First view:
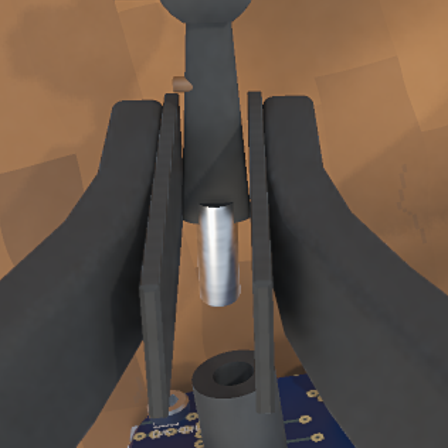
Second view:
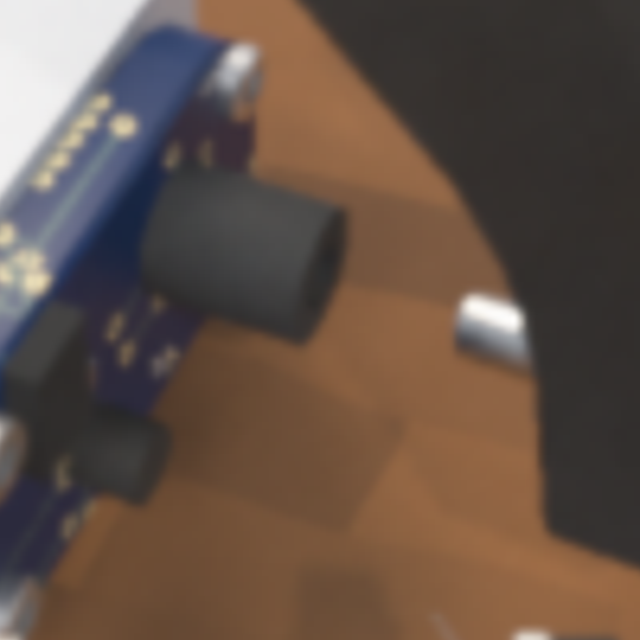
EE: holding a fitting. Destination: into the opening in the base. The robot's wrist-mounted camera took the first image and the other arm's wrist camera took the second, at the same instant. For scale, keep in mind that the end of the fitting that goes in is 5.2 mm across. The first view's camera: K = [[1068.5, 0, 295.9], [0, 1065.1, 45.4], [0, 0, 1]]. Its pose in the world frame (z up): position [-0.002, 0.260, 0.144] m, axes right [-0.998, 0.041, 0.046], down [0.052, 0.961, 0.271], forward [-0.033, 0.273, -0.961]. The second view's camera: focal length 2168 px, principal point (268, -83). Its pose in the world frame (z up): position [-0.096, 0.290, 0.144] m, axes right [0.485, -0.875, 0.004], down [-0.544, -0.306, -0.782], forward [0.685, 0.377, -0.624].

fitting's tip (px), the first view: (219, 294)
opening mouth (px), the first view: (233, 373)
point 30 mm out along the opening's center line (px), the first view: (198, 164)
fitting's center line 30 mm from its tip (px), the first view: (211, 86)
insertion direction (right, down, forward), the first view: [0.13, 0.95, 0.27]
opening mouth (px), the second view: (322, 276)
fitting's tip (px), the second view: (468, 324)
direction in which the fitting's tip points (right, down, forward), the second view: [-0.85, -0.21, 0.48]
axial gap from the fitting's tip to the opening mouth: 12 mm
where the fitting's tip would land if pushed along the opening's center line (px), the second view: (322, 276)
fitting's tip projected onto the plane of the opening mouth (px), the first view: (233, 373)
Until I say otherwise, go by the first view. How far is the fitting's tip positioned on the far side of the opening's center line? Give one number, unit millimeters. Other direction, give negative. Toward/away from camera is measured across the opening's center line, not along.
0
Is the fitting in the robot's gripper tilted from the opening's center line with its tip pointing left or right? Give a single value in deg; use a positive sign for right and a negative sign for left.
-6
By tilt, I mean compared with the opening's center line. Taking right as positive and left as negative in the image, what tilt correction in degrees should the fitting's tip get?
6°
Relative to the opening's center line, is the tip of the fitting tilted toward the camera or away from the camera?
away
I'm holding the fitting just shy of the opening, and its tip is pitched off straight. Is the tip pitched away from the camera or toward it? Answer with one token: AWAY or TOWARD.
AWAY
